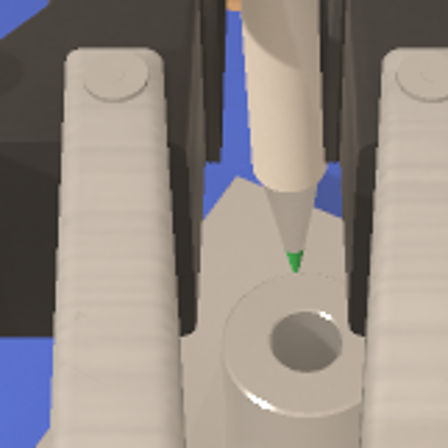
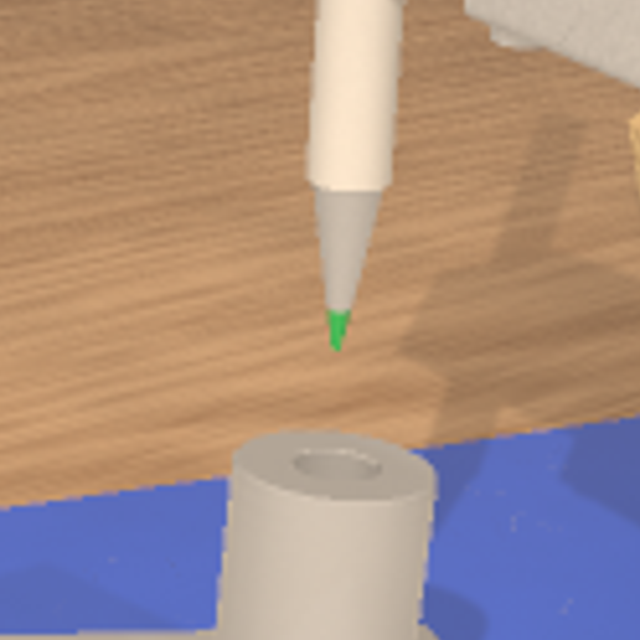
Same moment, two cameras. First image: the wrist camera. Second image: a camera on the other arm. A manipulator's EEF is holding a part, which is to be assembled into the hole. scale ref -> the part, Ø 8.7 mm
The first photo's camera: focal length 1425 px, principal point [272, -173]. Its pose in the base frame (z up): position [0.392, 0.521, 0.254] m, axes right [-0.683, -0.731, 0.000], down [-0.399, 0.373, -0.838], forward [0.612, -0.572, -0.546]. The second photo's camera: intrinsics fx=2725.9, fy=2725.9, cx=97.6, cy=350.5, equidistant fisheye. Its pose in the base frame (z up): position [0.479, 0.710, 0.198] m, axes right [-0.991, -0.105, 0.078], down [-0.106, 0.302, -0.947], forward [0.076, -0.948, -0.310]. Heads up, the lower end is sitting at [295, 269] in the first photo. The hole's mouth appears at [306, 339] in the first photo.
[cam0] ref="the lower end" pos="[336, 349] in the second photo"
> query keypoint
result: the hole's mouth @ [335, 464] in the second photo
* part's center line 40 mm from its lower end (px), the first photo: [281, 23]
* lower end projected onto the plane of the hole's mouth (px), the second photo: [323, 465]

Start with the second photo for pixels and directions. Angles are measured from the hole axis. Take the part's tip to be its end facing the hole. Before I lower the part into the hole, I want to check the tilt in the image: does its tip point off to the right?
Yes
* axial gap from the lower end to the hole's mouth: 13.0 mm
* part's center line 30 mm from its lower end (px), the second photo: [356, 70]

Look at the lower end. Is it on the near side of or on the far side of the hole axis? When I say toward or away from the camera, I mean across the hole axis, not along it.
near side

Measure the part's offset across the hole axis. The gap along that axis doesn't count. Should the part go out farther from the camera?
Yes
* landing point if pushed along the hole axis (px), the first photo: [294, 337]

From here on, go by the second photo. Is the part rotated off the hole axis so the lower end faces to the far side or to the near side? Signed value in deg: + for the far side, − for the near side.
2

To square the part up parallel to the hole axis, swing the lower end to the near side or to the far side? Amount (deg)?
near side, 2 degrees
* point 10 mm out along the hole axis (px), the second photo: [345, 375]
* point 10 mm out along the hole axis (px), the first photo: [307, 288]

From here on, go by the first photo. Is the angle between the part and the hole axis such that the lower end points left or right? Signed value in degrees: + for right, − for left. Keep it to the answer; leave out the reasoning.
3

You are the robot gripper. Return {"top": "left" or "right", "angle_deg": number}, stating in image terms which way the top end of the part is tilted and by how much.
{"top": "left", "angle_deg": 3}
